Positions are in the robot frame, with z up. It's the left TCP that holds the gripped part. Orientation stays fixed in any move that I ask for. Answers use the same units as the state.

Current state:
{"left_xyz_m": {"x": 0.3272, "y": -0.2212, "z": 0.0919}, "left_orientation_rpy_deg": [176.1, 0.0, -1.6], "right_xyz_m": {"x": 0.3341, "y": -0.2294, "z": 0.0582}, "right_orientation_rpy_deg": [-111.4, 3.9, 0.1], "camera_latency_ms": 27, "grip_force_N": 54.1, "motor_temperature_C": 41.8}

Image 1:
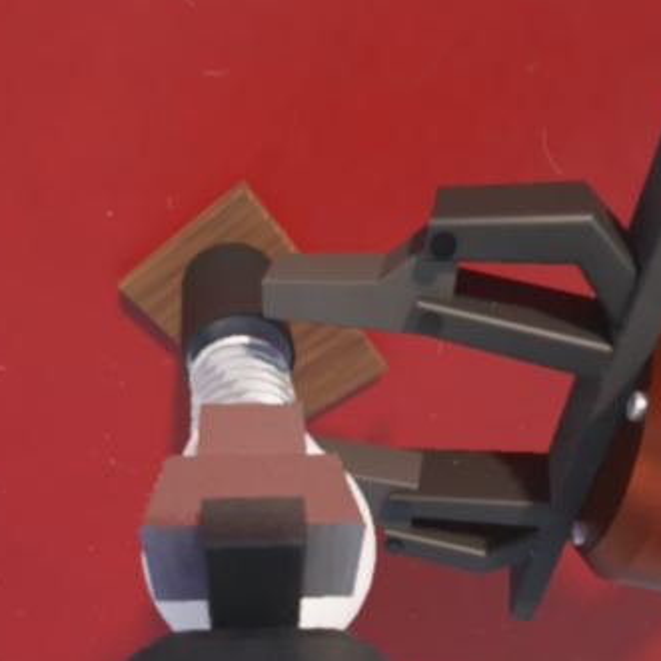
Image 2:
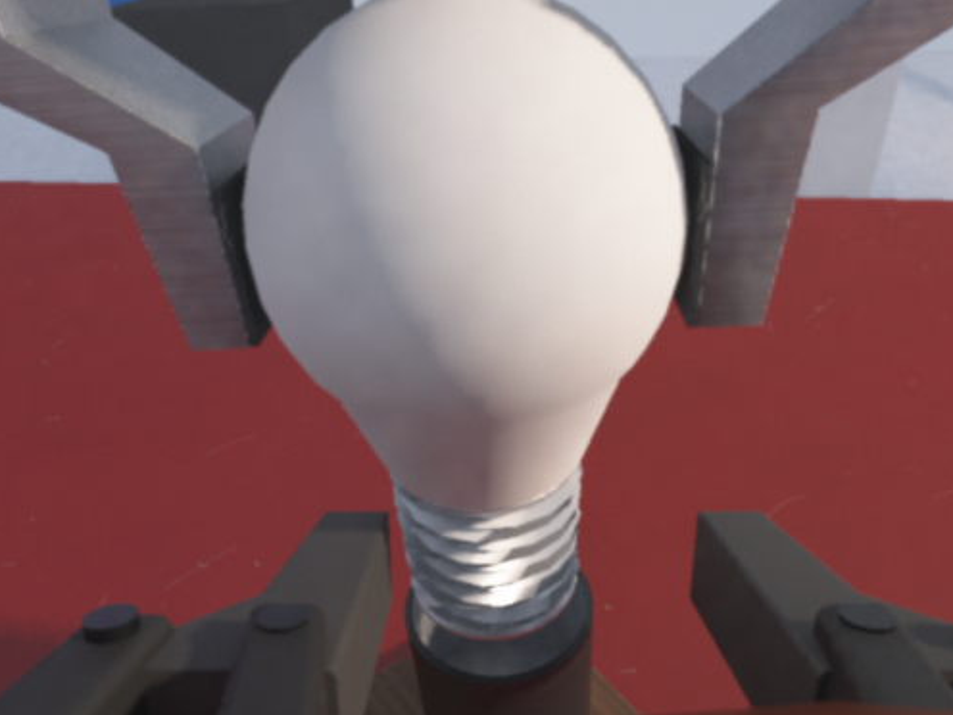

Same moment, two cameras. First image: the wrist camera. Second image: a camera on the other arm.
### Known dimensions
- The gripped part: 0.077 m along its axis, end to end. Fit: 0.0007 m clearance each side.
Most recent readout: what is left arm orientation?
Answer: [176.1, 0.0, -1.6]
